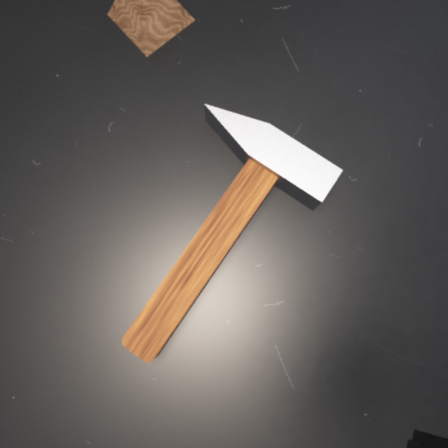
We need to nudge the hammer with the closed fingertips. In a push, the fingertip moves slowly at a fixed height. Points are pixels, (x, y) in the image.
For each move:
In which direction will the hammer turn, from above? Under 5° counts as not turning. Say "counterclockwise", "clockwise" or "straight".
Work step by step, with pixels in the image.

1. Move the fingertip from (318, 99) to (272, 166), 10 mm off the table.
Center of mass: (270, 167)
The line of the push goes through the center of mass.
That leaves almost no lever to turn it.
Answer: straight
